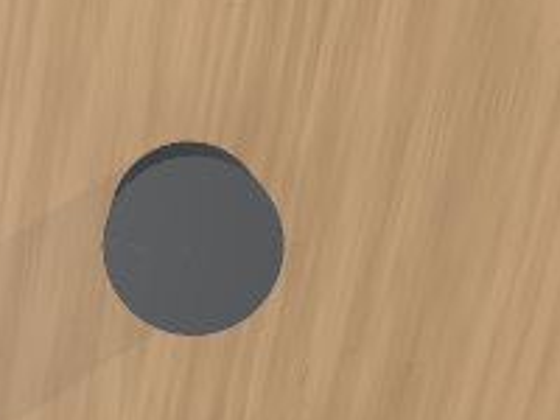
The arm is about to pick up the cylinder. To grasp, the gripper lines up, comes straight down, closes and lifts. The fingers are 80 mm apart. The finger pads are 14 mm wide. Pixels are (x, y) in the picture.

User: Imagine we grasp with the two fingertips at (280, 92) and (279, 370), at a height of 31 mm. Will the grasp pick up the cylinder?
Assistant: No.
